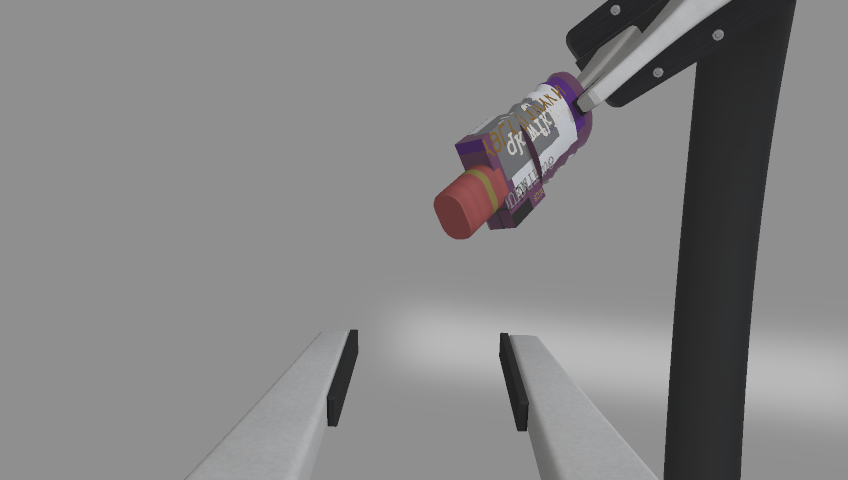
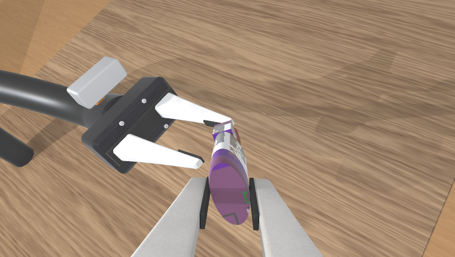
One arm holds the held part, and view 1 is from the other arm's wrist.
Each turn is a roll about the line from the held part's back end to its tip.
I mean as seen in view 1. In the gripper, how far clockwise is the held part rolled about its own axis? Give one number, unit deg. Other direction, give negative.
19
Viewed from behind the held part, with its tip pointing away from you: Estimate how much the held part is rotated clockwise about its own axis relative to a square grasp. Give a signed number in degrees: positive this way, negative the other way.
-19
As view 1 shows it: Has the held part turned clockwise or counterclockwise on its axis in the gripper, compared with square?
Clockwise
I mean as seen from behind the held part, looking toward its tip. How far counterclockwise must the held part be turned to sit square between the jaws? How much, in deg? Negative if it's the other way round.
-19
